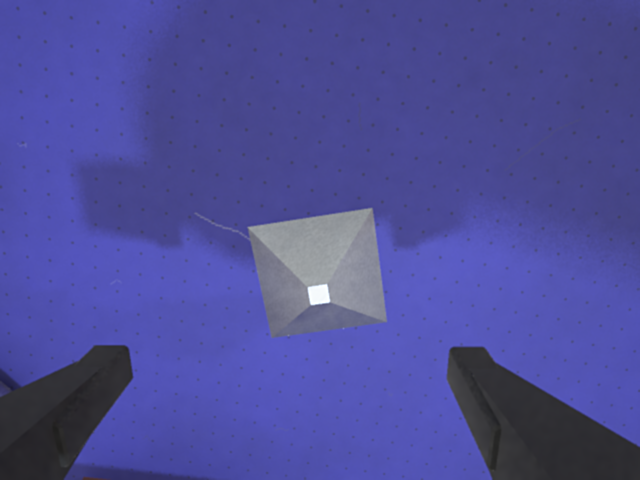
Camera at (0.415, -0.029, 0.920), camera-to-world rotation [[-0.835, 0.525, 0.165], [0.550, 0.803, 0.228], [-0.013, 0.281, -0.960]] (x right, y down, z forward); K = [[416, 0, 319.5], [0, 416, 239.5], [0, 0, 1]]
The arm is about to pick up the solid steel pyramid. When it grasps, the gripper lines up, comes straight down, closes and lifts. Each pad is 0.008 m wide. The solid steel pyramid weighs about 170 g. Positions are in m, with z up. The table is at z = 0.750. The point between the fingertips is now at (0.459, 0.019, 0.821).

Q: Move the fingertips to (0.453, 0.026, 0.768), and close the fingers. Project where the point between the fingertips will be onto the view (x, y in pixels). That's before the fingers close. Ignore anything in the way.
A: (322, 293)

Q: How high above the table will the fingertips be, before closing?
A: 0.018 m

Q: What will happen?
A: It slips out of the fingers as they lift.

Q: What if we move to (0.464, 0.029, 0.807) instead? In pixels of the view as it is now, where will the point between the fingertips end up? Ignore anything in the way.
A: (298, 370)

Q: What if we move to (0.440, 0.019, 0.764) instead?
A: (339, 260)
